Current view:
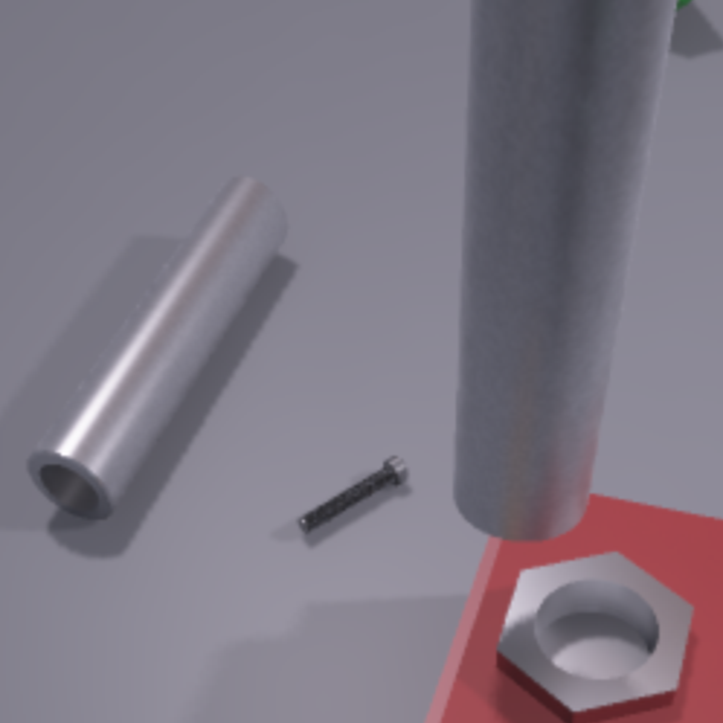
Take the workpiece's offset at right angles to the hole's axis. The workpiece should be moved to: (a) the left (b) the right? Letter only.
b
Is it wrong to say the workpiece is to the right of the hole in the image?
Yes
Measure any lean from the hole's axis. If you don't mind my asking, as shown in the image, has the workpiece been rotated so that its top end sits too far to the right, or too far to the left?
Its top end sits 2° too far to the right.
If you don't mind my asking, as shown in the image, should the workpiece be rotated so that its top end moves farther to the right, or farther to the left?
Its top end should move 2° farther to the left.
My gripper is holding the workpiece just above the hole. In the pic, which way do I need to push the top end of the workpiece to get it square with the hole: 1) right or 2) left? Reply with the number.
2
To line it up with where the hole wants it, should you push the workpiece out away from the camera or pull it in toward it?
Pull in
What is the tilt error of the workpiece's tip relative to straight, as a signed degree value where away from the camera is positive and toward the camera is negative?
-5°
